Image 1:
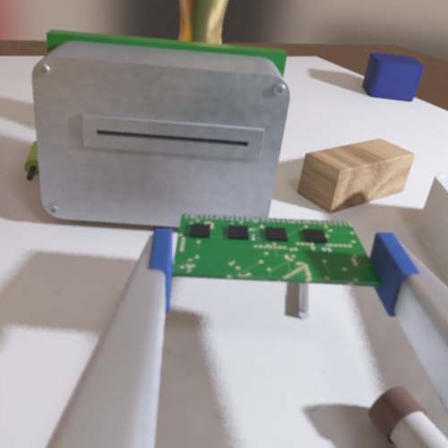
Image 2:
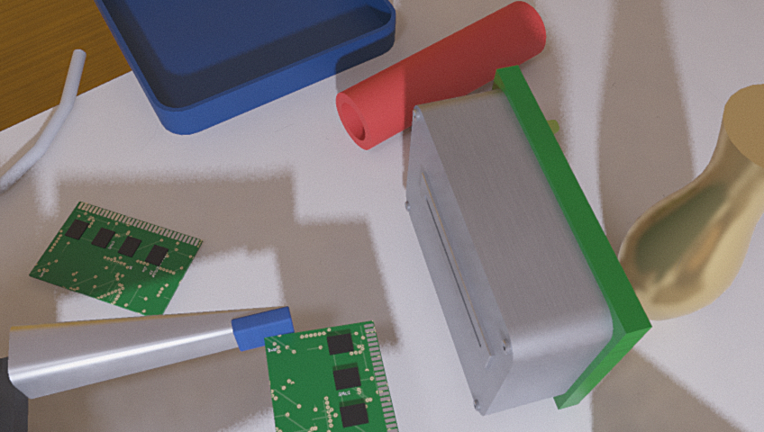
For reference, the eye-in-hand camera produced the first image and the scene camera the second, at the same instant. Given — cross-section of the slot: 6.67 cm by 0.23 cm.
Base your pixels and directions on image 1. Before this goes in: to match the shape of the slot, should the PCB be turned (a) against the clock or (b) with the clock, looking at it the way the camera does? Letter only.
b
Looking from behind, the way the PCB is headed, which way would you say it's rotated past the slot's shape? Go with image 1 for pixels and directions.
Counterclockwise.
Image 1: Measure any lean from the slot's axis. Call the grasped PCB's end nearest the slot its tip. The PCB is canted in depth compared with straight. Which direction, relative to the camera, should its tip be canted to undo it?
Toward the camera
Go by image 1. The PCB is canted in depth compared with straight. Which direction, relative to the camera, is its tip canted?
Away from the camera
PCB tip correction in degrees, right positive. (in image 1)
-3
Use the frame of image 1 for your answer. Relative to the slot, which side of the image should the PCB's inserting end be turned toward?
Left
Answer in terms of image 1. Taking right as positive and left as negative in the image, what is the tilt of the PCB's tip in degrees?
3°
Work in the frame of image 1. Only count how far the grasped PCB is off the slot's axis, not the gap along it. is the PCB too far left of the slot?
no
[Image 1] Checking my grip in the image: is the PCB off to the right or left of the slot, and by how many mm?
Right, 35.2 mm
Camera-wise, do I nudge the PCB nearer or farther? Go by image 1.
nearer
